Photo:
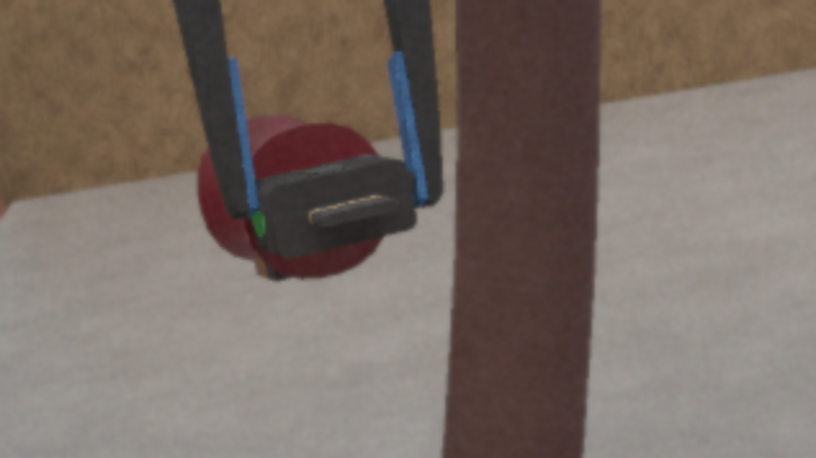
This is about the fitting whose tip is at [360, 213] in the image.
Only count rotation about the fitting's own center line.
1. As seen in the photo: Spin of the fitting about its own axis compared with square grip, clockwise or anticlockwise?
anticlockwise
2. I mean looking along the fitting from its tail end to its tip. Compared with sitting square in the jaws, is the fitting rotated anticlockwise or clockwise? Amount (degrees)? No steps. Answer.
9.4 deg clockwise
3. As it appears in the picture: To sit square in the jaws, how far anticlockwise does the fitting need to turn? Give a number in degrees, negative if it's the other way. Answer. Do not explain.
-9.4
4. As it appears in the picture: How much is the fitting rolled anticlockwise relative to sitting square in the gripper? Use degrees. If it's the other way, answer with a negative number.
9.4
